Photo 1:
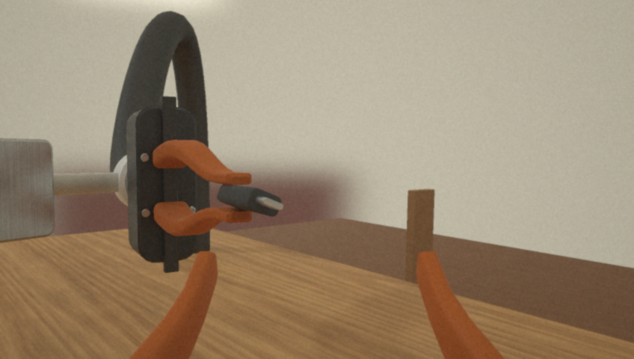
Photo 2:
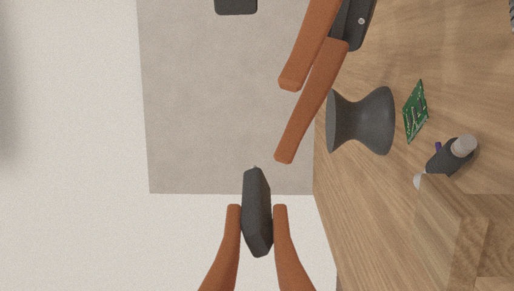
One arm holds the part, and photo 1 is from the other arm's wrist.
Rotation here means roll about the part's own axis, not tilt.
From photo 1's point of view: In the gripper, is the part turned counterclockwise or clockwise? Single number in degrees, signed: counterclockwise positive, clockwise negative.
-23
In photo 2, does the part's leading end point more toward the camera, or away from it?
away
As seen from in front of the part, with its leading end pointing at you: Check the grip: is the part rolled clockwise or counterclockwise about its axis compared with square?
clockwise
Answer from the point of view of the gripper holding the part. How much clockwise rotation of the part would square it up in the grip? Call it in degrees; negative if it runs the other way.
23
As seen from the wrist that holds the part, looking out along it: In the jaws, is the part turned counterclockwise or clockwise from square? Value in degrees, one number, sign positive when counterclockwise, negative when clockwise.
23
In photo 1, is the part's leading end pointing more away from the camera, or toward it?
toward
